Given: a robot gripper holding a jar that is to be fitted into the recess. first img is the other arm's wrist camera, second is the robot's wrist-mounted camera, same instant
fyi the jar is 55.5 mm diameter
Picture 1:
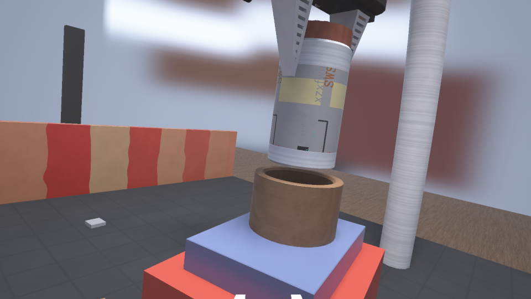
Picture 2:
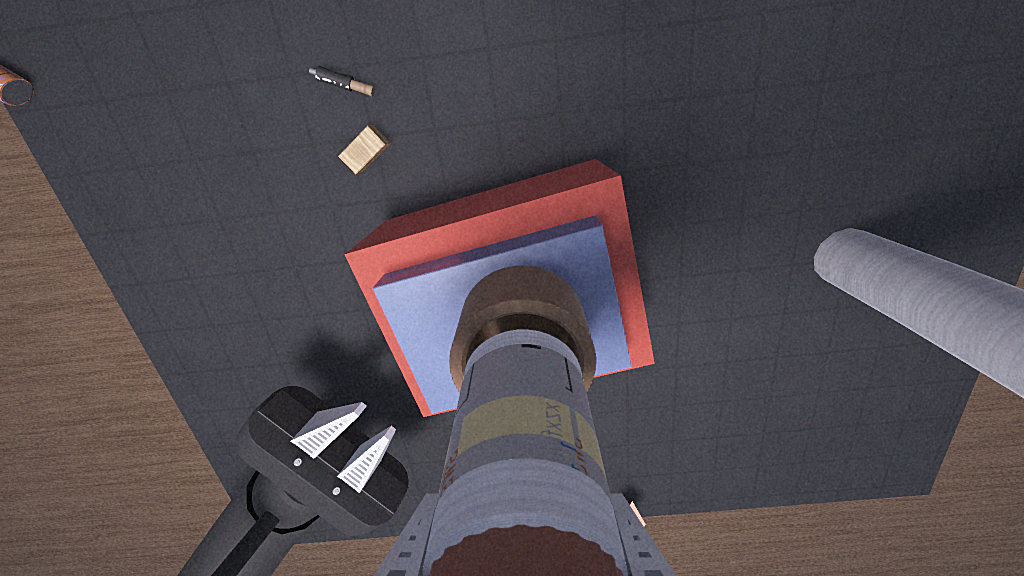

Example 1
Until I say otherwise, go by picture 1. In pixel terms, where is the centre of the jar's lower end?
(300, 163)

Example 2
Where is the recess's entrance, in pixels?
(298, 175)

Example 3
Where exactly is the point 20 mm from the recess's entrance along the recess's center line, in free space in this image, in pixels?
(302, 151)

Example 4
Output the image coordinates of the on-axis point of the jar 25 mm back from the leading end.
(304, 133)

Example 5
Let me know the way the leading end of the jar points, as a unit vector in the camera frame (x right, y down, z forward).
[-0.12, 0.99, 0.12]

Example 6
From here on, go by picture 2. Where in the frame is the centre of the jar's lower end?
(522, 378)

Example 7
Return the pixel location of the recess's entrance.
(522, 366)

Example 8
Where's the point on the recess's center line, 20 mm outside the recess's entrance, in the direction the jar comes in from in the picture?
(523, 391)

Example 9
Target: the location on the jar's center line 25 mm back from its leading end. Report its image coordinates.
(523, 414)

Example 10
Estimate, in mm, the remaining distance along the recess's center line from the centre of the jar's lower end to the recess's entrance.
10.0 mm

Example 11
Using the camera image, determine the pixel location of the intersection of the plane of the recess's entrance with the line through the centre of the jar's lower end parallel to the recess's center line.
(522, 366)

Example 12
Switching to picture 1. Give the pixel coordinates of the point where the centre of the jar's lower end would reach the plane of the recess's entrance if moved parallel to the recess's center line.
(298, 175)
